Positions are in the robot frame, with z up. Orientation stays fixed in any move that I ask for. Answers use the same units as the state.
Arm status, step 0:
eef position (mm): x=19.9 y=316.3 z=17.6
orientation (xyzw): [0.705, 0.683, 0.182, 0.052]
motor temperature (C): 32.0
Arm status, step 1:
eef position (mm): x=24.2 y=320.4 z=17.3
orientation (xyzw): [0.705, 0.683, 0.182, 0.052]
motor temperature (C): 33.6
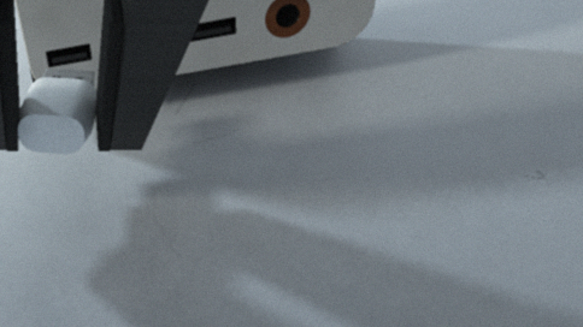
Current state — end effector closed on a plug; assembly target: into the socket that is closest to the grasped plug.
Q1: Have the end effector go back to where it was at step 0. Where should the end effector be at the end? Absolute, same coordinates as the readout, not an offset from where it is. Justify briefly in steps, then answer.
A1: Now at x=24.2 y=320.4 z=17.3
Move by x=-4.3 y=-4.1 z=0.3
x: 24.2 - 4.3 = 19.9
y: 320.4 - 4.1 = 316.3
z: 17.3 + 0.3 = 17.6
Final answer: x=19.9 y=316.3 z=17.6
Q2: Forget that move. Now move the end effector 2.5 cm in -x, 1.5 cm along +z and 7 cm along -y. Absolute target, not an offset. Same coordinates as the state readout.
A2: x=-0.8 y=250.4 z=32.3
